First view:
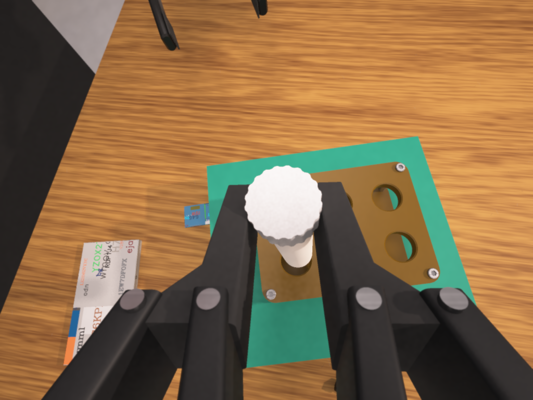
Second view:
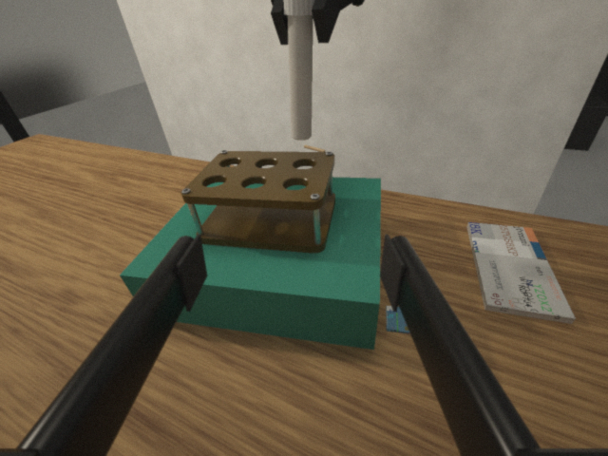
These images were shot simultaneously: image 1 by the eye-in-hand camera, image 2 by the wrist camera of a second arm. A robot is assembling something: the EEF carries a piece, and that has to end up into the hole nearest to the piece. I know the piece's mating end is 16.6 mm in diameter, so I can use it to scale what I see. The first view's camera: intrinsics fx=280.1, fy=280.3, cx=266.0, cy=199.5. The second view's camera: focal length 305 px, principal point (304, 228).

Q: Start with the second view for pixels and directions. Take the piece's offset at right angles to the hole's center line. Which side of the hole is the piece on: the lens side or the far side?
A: the lens side

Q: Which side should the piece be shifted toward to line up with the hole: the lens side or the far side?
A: the far side

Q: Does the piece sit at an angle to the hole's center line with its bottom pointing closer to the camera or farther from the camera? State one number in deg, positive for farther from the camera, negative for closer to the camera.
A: 2

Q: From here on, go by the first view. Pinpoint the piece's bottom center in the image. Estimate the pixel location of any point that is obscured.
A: (297, 252)

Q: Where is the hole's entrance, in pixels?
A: (295, 260)

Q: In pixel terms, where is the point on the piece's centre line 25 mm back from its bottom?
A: (295, 245)

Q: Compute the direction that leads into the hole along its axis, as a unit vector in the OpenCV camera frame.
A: [0.07, 0.32, 0.94]

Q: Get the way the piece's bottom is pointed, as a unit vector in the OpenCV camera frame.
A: [0.15, 0.33, 0.93]

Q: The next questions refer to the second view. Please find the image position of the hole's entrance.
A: (304, 163)

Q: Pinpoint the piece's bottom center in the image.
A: (301, 136)

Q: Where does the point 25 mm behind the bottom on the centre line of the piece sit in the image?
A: (301, 105)

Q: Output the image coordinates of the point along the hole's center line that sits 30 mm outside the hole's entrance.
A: (301, 129)

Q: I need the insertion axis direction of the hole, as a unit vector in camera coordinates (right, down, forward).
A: [0.07, 0.79, 0.60]

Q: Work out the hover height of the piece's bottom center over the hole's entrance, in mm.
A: 24.6

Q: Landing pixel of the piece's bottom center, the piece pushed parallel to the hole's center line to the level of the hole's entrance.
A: (303, 164)

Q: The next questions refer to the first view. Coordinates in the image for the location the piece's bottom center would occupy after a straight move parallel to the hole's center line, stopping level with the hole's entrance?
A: (296, 258)
